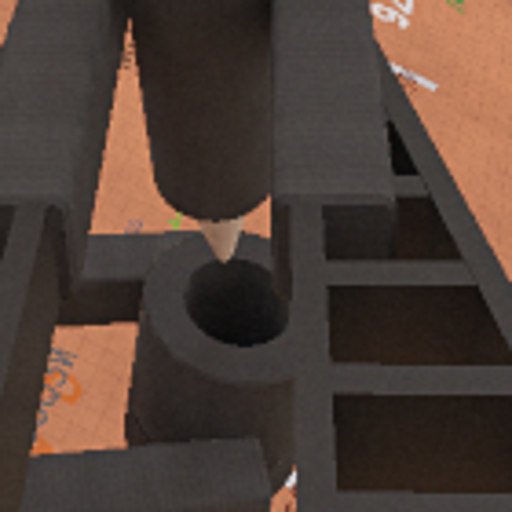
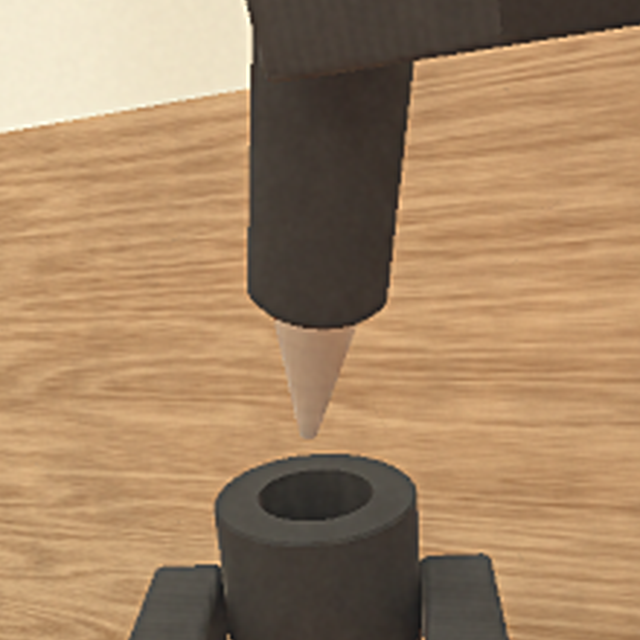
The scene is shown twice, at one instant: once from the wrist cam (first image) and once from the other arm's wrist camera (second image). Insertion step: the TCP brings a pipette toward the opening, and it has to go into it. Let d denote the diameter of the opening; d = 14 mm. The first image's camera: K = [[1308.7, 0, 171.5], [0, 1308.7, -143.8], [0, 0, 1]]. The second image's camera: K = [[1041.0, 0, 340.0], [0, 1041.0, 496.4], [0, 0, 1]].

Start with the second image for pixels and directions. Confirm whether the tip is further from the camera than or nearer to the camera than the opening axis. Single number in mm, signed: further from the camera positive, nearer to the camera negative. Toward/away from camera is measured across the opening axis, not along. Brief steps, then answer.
The second image: tip at (308, 434), opening at (315, 494)
The first image: tip at (224, 253), opening at (237, 300)
Let g be the gap along the axis, d the offset away from the second image's camera, and s the offset to the right in the second image
s ≈ -0.3 mm
In the second image it looks 6.9 mm out along the axis: 0.9 g + 0.44 d = 6.9
In the first image it looks -2.8 mm across the axis (right is positive): 0.89 d + 0.45 s = -2.8
Solving: g = 9.1 mm, d = -3.0 mm
Answer: -3.0

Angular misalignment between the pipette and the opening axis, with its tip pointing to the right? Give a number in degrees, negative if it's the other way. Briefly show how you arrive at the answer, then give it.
Tip at (308, 434)
30 mm back along its center line: (324, 180)
If it were straight, that would be at (286, 161)
The difference has a component of 36.2 px to the right
At about 10.13 px/mm, that's 36.2 / 10.13 = 3.6 mm
Its rear end leans asin(3.6 / 30) = 7° that way, so its tip points to the left
Answer: -7

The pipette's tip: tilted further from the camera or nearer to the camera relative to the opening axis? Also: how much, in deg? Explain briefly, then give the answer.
If it were straight, the pipette would be seen about 67° from end-on
It's seen about 54° from end-on
Its rear end leans 67 - 54 = 13° nearer to the camera, so its tip points further from the camera
Answer: 13° further

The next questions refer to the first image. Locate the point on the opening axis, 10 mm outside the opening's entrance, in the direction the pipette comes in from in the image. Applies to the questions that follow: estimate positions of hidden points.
(248, 247)

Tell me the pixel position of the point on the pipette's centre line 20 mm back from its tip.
(214, 158)

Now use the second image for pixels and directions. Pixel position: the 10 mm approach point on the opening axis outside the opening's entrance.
(309, 417)

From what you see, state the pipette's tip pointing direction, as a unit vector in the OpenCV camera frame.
[-0.07, 0.78, 0.63]

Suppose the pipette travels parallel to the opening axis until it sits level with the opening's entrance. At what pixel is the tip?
(314, 505)

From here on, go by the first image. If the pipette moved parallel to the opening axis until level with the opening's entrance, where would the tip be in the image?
(214, 302)

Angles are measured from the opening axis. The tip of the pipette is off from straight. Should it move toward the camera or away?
toward

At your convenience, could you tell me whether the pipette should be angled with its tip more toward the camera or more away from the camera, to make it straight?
Toward
